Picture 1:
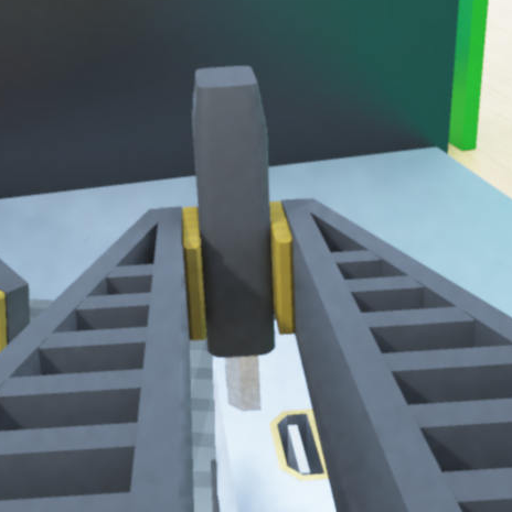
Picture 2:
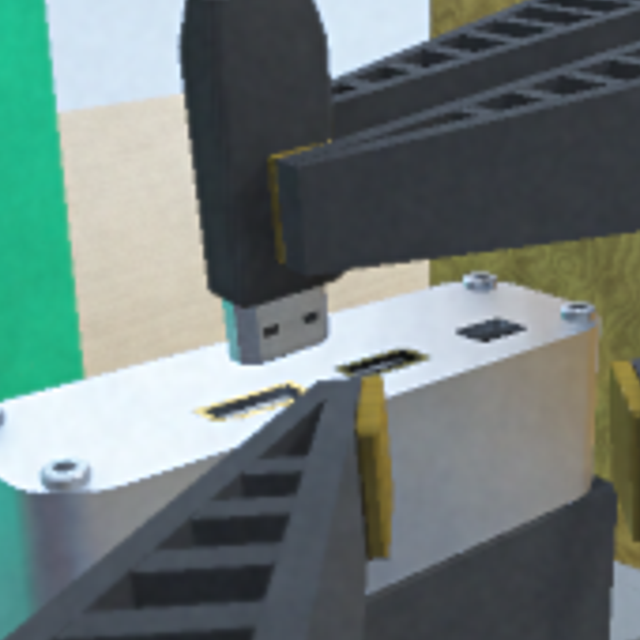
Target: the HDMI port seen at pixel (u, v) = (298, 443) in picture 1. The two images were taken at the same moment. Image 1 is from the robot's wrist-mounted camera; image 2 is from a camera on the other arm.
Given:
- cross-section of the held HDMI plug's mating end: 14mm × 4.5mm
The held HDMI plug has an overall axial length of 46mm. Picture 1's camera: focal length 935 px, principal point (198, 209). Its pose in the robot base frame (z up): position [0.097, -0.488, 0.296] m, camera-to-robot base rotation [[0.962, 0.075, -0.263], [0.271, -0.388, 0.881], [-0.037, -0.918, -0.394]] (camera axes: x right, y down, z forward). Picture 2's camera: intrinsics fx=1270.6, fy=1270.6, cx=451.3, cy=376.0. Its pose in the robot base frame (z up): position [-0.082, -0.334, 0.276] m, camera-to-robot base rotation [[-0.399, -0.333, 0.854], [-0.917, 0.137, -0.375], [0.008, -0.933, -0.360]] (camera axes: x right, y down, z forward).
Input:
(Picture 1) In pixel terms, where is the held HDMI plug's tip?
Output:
(241, 387)
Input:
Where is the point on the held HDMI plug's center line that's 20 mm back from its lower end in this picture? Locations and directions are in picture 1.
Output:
(235, 259)
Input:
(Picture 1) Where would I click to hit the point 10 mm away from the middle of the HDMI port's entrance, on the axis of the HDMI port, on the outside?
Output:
(298, 387)
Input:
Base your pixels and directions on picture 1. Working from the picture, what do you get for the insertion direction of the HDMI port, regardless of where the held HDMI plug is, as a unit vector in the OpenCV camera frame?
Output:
[0.04, 0.92, 0.39]
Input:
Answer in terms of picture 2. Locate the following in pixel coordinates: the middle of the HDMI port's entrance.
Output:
(256, 402)
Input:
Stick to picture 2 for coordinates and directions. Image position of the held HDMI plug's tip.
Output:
(284, 349)
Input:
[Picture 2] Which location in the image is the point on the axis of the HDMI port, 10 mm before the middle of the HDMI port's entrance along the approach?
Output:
(253, 334)
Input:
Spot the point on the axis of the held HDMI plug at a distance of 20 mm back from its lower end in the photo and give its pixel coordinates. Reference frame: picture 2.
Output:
(269, 202)
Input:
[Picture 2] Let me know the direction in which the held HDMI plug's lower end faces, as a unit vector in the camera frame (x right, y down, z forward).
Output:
[0.04, 0.91, 0.42]
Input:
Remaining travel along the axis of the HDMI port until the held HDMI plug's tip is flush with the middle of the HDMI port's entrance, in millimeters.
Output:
10 mm
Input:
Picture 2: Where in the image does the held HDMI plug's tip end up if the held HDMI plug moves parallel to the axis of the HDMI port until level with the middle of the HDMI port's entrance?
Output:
(287, 421)
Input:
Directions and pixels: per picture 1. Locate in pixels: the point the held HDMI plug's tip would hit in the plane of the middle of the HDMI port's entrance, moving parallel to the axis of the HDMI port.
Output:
(243, 444)
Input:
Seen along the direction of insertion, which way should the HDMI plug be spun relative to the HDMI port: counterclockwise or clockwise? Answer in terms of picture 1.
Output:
It should be spun counterclockwise.
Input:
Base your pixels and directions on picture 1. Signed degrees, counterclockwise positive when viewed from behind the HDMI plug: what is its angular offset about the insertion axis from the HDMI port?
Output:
-3
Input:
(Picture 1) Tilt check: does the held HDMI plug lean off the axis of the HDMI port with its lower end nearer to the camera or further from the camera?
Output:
nearer
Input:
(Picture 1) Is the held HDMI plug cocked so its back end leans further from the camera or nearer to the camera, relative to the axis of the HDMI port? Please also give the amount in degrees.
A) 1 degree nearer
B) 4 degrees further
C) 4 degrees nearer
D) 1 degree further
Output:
B
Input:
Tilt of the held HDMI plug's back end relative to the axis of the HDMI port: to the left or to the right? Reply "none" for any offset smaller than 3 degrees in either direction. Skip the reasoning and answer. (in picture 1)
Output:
none
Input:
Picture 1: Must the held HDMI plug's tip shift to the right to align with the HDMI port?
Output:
yes
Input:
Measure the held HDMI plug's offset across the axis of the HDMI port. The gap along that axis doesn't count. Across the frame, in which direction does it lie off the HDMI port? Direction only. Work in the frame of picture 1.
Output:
left
